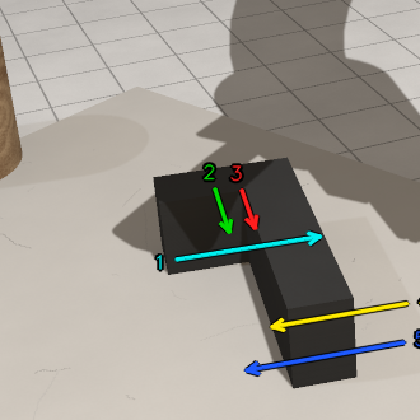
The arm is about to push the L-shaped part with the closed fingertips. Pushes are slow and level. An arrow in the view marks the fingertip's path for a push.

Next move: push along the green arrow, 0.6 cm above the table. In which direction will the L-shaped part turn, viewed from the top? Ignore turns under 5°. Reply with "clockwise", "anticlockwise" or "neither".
neither
